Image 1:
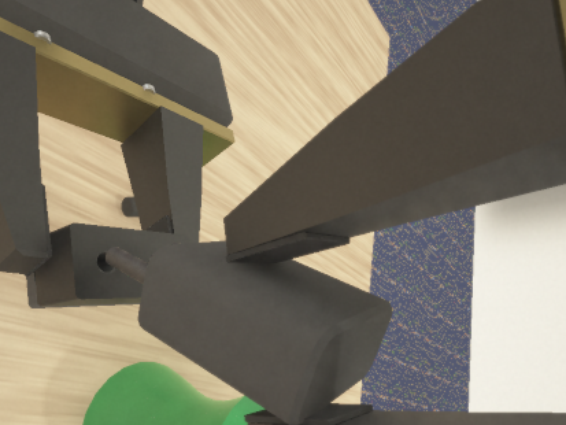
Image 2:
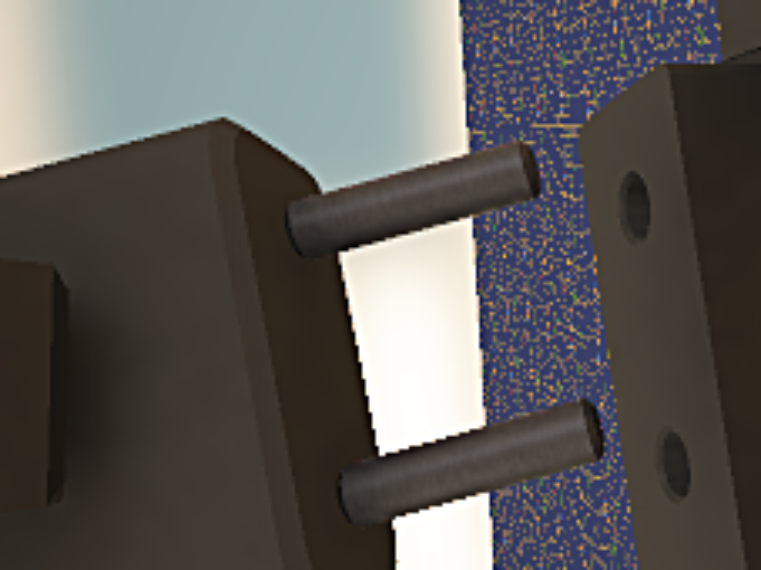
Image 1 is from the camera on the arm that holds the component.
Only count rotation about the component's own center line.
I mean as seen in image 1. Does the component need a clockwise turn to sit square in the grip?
Yes
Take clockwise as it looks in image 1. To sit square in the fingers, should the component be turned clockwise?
Yes
